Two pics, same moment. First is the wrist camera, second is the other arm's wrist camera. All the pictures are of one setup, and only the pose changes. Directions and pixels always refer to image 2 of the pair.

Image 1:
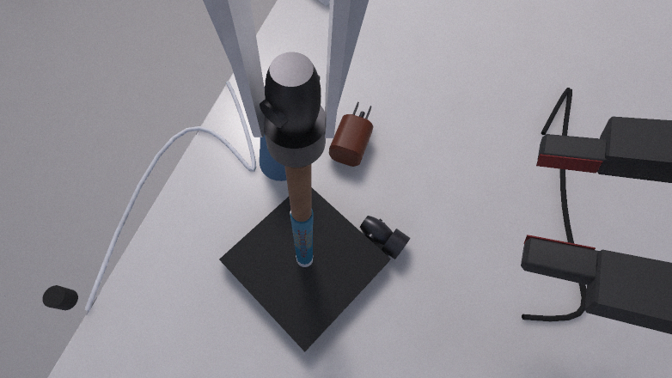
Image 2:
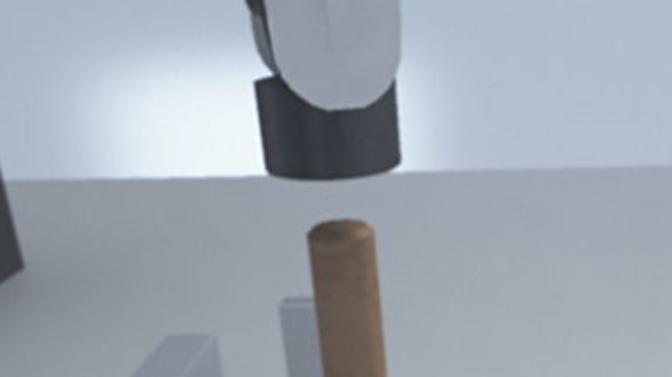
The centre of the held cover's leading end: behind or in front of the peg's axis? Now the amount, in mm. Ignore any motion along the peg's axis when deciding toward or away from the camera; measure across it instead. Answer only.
Behind, 0.1 mm
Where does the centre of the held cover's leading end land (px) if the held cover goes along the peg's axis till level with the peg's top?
[340, 225]
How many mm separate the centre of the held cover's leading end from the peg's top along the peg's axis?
10.2 mm

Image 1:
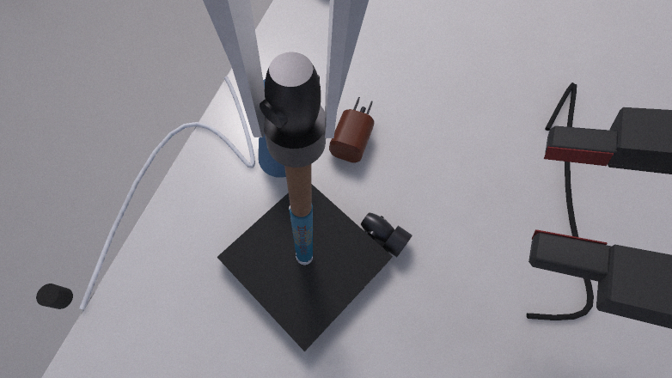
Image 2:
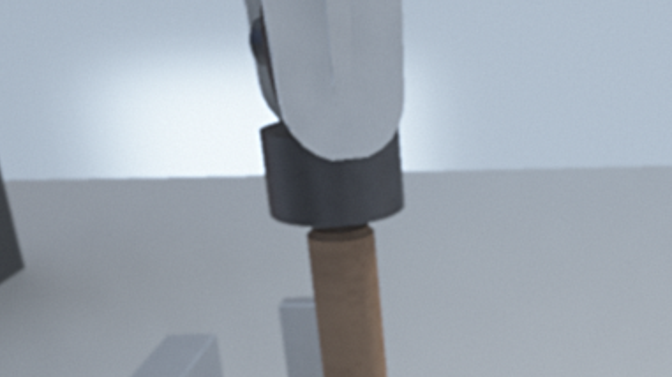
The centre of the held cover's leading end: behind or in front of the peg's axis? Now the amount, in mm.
0.0 mm
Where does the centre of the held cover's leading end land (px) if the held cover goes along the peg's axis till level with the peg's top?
[339, 226]
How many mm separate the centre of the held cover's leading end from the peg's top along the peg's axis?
2.8 mm
